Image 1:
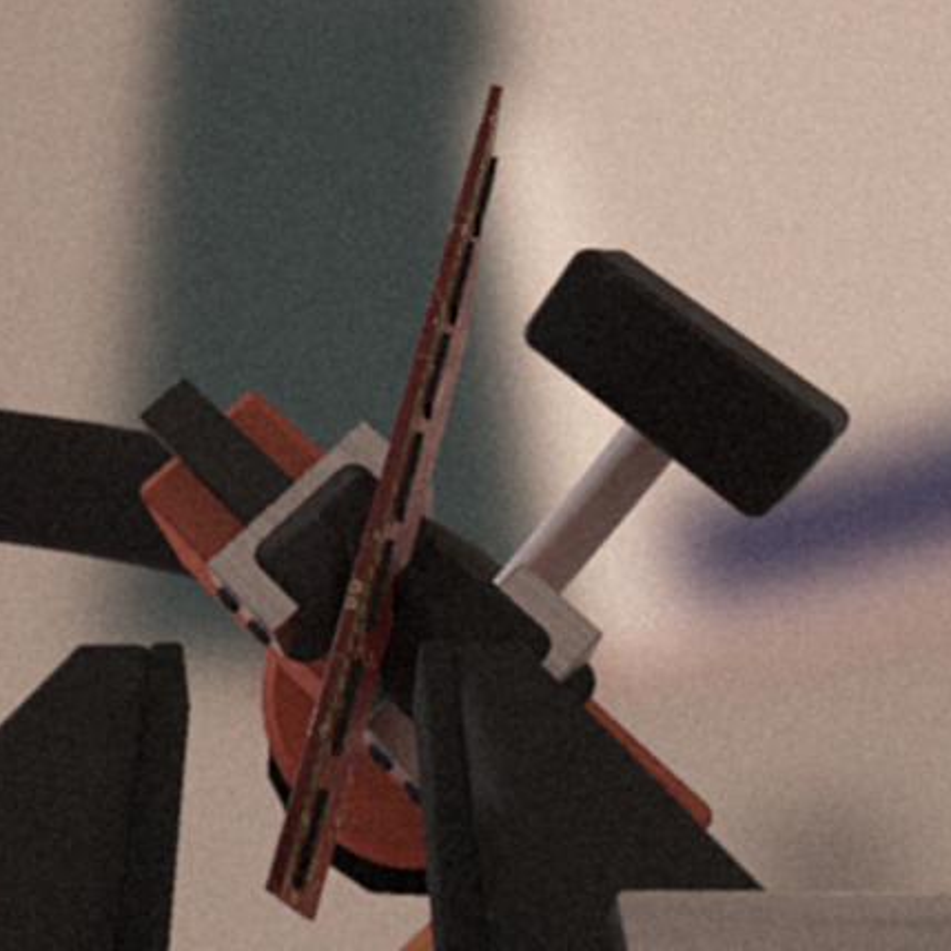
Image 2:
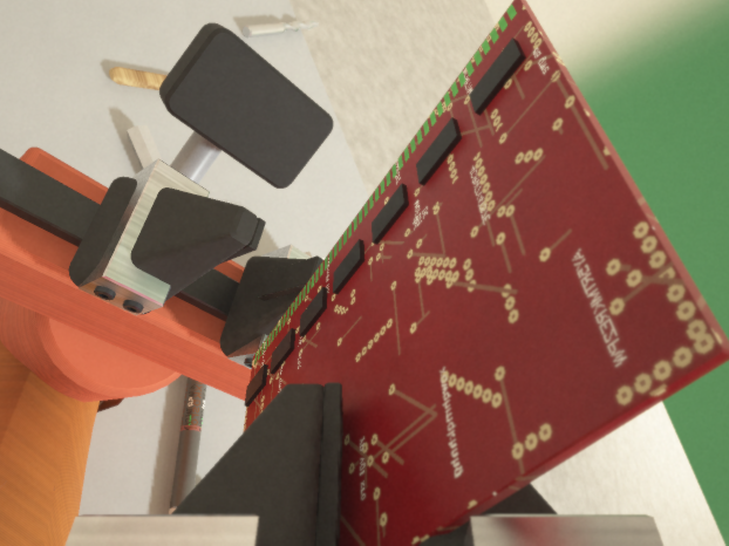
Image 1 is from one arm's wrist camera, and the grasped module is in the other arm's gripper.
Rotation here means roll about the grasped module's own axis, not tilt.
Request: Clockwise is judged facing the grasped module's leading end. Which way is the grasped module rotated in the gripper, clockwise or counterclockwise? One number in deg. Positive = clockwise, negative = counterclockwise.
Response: -30
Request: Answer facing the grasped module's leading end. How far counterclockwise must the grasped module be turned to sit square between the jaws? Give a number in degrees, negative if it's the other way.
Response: -30
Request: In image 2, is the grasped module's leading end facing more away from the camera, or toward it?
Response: away
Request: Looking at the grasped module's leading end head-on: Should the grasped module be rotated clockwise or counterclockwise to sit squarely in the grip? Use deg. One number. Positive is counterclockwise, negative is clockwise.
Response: -30
